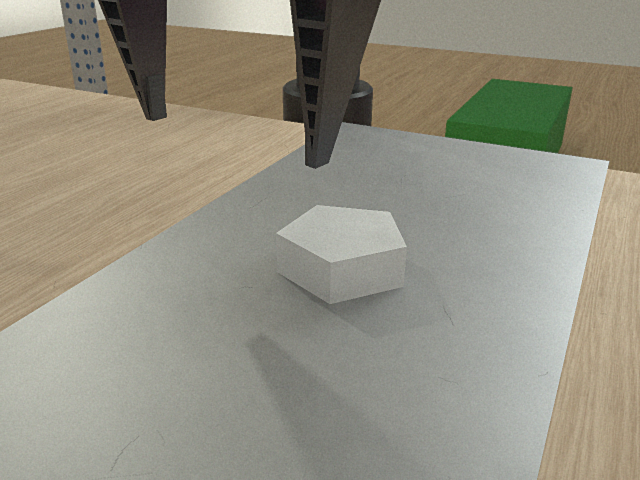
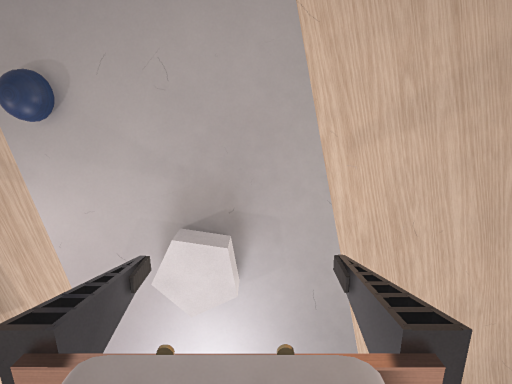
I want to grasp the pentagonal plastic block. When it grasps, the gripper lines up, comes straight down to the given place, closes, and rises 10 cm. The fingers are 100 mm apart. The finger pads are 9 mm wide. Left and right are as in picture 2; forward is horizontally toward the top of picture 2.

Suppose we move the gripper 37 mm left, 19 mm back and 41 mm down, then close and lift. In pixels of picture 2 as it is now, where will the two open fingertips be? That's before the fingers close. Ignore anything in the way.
(123, 257) and (264, 257)

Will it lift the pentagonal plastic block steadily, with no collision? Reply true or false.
false

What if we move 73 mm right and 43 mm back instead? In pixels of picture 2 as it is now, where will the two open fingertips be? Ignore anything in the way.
(281, 330) and (453, 330)

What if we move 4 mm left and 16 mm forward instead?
(140, 236) and (327, 235)
